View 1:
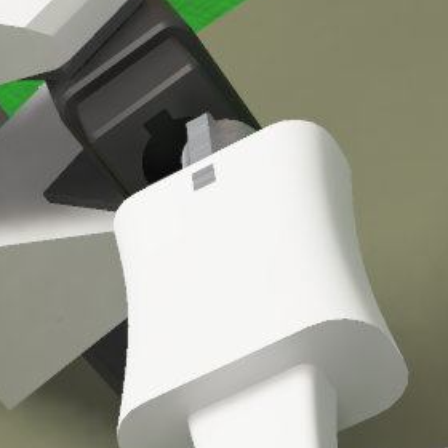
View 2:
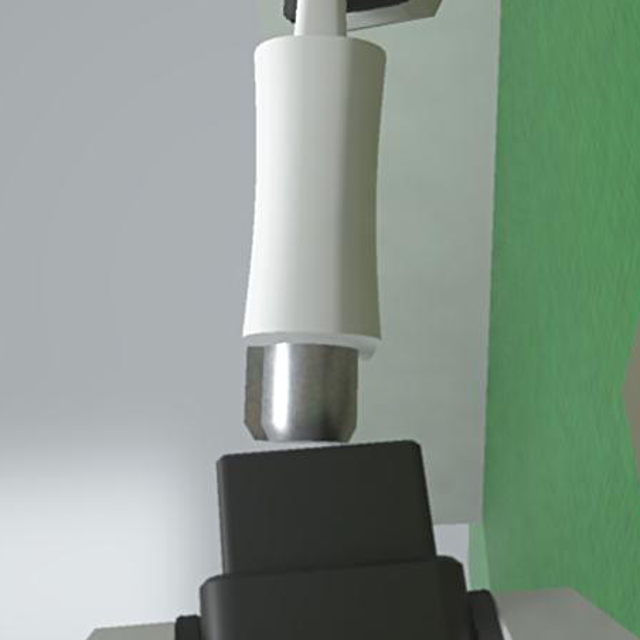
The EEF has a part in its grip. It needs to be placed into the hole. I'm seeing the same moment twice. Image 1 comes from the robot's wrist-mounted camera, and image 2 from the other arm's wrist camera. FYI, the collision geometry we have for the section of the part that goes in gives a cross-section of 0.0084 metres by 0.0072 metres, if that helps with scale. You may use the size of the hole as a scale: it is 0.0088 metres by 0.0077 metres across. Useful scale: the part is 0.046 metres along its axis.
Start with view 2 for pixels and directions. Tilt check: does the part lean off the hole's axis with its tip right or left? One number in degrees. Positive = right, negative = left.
-8
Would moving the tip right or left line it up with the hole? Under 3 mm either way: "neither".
neither
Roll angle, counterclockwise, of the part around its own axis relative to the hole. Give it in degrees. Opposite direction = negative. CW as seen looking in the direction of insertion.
-1
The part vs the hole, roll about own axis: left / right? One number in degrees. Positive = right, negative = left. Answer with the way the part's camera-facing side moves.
-1
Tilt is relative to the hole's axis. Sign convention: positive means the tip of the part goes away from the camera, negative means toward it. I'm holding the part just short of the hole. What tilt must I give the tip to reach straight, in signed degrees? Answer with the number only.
-16
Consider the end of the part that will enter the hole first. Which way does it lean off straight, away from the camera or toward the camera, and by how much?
Away from the camera, 16°
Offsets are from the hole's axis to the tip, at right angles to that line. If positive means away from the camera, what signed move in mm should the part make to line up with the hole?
-3.1 mm
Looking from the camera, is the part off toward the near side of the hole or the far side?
Far side
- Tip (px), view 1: (224, 148)
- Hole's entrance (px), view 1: (186, 159)
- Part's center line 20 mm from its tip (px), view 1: (249, 321)
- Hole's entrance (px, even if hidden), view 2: (315, 469)
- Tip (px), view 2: (307, 442)
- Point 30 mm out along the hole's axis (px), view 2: (280, 118)
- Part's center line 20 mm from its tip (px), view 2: (315, 181)
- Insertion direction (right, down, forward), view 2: [0.09, 0.89, -0.45]
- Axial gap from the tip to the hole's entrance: 3.0 mm
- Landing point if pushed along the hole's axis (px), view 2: (311, 482)
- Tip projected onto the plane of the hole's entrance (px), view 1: (214, 135)
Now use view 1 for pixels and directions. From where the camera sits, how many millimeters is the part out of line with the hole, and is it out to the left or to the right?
2.5 mm, to the right
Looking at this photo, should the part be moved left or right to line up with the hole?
It should be moved left.
